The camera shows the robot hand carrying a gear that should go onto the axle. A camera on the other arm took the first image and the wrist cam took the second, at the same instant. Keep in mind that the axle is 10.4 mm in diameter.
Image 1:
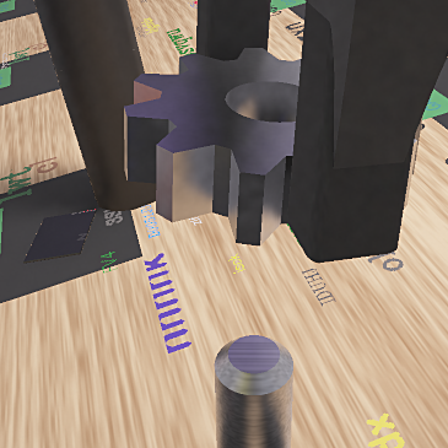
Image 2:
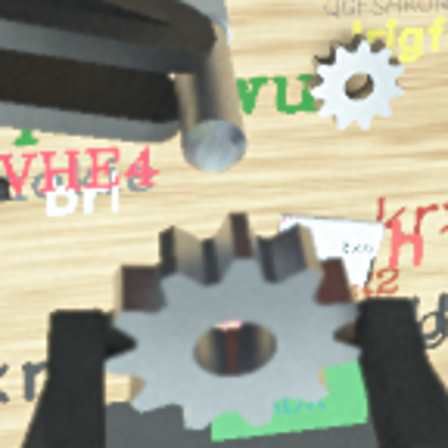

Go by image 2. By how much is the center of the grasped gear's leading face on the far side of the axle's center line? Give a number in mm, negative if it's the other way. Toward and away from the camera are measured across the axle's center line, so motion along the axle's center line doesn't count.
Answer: +1.5

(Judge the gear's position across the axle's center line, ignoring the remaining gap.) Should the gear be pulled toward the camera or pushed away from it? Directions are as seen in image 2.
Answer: pulled

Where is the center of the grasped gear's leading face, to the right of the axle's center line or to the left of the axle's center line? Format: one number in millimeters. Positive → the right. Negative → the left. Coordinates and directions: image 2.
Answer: -0.8

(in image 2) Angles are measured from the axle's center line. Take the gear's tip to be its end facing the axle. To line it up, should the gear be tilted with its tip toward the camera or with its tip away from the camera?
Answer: Tilt it 3° with its tip away from the camera.

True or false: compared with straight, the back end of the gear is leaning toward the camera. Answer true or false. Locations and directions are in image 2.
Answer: false

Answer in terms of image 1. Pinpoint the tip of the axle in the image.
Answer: (254, 353)

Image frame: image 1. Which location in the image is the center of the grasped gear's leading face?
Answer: (269, 162)

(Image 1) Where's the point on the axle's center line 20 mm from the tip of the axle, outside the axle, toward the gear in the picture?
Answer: (254, 225)

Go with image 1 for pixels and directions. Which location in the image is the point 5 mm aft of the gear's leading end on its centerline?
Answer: (272, 122)

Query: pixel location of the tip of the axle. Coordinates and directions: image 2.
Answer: (215, 154)

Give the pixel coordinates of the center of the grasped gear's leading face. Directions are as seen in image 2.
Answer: (229, 301)

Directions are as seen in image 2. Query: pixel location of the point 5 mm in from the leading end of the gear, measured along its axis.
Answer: (233, 332)

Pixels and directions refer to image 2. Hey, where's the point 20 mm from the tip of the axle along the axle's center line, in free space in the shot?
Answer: (227, 245)

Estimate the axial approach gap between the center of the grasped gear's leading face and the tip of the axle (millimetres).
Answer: 28.8 mm

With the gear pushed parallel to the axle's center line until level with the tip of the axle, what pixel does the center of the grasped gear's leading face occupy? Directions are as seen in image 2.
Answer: (211, 162)

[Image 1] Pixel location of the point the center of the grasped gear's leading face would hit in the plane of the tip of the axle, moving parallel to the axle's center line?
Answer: (267, 353)

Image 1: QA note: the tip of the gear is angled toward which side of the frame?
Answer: Left

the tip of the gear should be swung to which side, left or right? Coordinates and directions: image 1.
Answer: right

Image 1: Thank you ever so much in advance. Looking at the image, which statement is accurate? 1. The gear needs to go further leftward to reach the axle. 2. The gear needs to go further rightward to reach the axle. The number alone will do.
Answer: 1

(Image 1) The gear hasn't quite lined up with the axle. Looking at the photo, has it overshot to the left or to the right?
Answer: It has overshot to the right.
